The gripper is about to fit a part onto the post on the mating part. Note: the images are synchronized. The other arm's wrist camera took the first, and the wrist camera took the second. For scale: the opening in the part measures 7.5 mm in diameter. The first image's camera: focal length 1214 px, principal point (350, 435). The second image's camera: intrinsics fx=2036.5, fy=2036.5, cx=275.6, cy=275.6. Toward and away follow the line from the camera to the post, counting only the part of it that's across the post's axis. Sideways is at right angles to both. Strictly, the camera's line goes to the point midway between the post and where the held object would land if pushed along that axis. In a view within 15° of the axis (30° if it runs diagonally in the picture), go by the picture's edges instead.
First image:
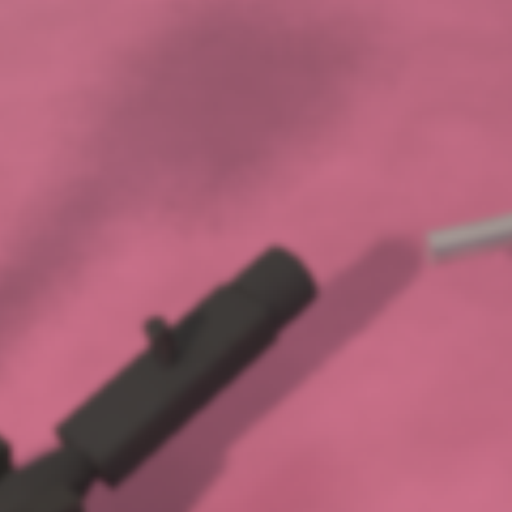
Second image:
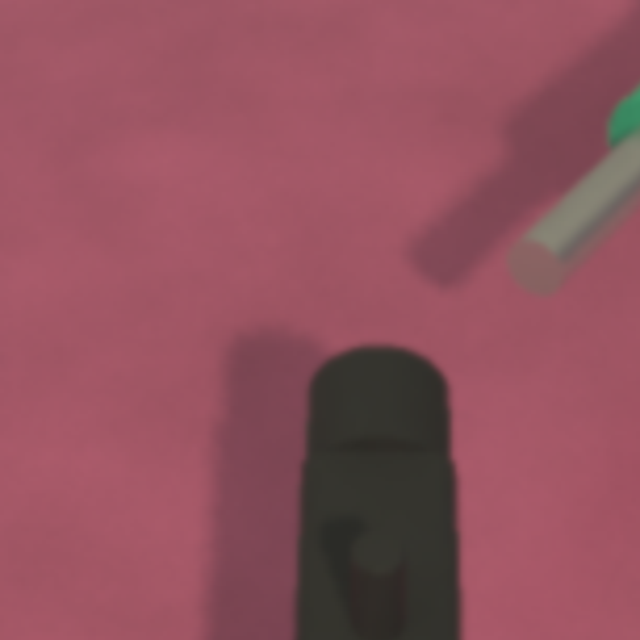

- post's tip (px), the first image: (428, 249)
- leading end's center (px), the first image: (292, 273)
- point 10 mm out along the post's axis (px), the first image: (380, 260)
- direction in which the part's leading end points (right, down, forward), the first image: [0.66, -0.65, 0.38]
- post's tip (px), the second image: (534, 267)
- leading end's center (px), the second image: (378, 393)
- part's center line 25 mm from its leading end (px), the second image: (378, 592)
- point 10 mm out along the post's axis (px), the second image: (487, 314)
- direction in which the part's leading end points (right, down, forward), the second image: [0.04, -0.67, 0.74]
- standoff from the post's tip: 27.4 mm
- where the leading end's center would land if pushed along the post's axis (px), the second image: (517, 260)
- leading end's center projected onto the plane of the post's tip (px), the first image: (425, 243)
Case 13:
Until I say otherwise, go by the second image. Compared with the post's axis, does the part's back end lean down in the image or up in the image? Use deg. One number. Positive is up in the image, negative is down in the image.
-31
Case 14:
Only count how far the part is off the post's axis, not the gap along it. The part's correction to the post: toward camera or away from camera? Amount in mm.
Toward camera, 1.1 mm.
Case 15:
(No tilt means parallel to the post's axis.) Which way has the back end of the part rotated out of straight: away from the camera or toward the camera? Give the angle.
Toward the camera, 14°
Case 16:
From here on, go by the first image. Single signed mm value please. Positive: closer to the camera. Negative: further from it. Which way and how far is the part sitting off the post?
-1.6
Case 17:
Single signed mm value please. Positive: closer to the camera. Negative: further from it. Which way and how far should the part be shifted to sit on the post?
1.6
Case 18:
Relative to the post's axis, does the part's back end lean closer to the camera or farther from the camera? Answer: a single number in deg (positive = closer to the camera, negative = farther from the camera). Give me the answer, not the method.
22
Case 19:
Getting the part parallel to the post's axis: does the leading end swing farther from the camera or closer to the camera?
closer
